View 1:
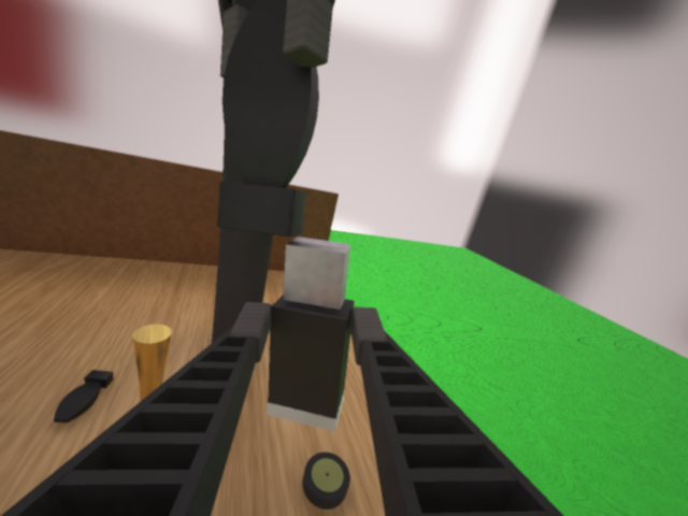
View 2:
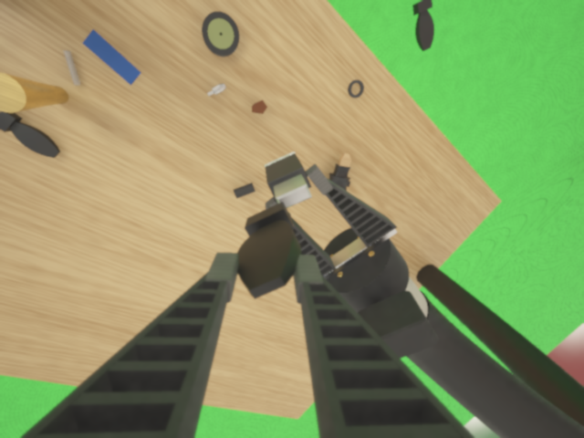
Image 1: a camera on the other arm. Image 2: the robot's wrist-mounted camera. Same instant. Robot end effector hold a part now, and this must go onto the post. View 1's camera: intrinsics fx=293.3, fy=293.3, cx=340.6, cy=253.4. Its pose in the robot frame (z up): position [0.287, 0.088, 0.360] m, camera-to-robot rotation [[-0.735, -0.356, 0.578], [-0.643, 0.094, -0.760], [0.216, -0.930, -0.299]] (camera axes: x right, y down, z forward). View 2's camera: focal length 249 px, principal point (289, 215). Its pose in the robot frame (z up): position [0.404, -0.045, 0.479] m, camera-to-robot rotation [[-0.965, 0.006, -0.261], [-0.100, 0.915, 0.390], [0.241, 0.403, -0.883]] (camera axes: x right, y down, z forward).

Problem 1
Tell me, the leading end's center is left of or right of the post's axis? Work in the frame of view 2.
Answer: Left
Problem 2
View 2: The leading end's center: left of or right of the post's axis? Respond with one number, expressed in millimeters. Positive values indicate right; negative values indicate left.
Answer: -19.0
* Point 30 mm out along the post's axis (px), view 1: (325, 158)
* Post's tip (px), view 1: (319, 242)
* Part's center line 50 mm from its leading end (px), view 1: (272, 86)
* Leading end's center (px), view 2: (269, 219)
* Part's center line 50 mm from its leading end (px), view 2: (268, 255)
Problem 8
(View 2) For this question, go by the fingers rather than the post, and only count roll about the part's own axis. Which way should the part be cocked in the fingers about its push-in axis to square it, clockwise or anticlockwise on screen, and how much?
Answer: clockwise, 29°
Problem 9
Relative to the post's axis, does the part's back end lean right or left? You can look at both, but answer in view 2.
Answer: Left
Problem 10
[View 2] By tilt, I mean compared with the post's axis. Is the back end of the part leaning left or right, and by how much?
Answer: Left, 2°
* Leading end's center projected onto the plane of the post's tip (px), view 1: (261, 237)
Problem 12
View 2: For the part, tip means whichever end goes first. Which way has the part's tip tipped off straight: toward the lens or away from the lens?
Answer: Away from the lens, by 8°.
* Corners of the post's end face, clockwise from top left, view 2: (278, 199), (305, 187), (309, 197), (283, 208)
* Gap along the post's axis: 2.5 mm
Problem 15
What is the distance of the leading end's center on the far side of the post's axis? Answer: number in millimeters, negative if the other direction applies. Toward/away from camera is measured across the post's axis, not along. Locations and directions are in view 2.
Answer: 9.9
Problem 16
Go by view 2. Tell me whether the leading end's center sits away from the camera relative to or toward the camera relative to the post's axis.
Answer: Away
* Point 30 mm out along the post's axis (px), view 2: (301, 219)
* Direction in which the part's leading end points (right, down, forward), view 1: [-0.12, 0.98, 0.14]
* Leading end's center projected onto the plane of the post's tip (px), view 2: (269, 217)
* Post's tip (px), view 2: (294, 198)
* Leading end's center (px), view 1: (261, 231)
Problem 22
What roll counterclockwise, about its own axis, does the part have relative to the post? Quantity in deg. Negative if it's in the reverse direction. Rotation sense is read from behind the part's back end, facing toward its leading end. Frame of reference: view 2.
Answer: 1
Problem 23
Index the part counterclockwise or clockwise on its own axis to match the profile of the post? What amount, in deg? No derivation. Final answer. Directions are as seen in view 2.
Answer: Clockwise, 1°
